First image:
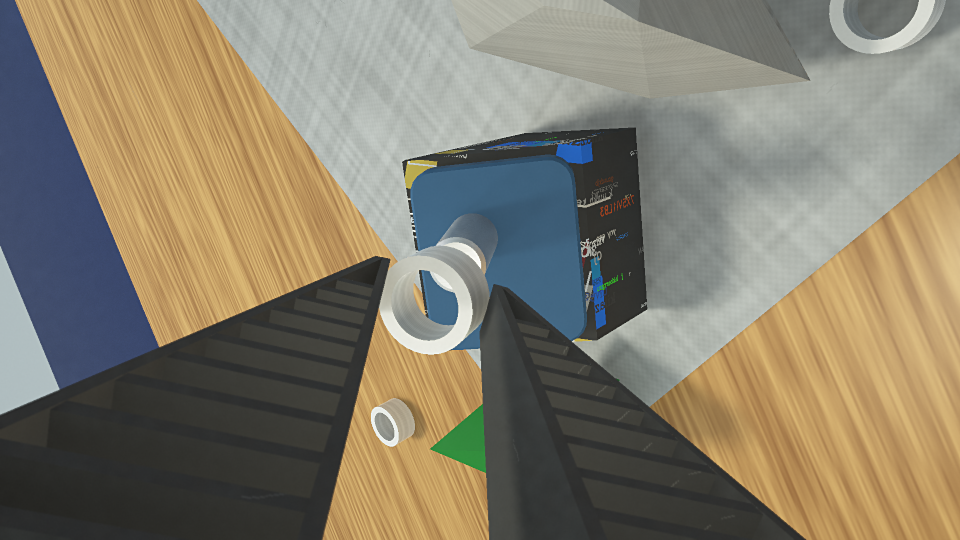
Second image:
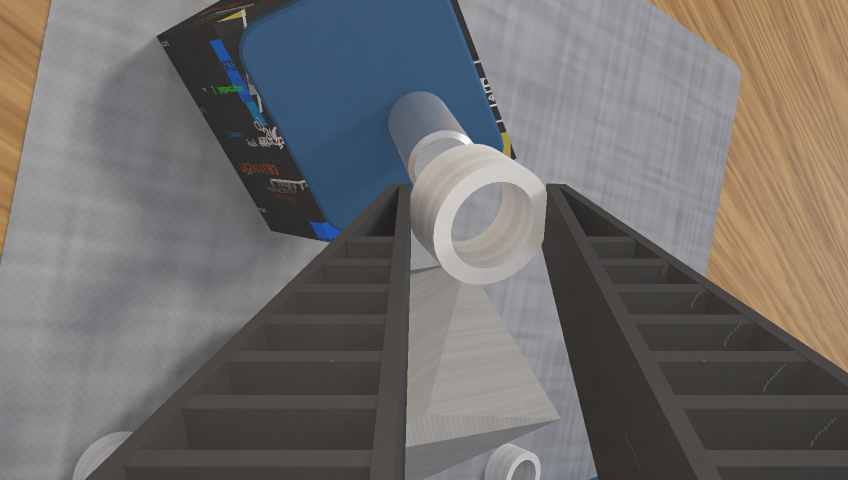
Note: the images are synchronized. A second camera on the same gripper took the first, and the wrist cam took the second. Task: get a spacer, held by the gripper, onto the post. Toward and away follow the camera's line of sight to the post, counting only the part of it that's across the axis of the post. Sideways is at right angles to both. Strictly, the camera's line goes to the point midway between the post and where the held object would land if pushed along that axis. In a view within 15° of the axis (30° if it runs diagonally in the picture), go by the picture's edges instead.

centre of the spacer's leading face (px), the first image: (444, 292)
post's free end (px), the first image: (456, 266)
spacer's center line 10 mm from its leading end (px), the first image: (427, 304)
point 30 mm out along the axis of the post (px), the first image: (434, 304)
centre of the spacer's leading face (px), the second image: (464, 201)
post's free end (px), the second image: (445, 167)
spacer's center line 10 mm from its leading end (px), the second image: (489, 222)
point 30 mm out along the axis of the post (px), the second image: (480, 229)
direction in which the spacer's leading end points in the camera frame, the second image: [-0.39, -0.40, 0.83]
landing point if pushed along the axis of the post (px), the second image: (442, 164)
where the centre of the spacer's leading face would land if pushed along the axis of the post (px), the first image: (457, 269)
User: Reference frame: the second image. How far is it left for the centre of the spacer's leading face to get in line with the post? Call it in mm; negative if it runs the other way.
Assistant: -0.1
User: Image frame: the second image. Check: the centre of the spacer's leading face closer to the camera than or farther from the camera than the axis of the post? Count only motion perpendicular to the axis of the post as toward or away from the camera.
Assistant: closer
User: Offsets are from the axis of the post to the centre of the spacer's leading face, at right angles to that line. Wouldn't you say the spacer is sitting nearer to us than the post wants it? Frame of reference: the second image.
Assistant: Yes
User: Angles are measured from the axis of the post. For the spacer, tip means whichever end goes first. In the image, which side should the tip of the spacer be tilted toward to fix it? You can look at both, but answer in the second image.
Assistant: Right
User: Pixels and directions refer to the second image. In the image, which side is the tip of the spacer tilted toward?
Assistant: Left
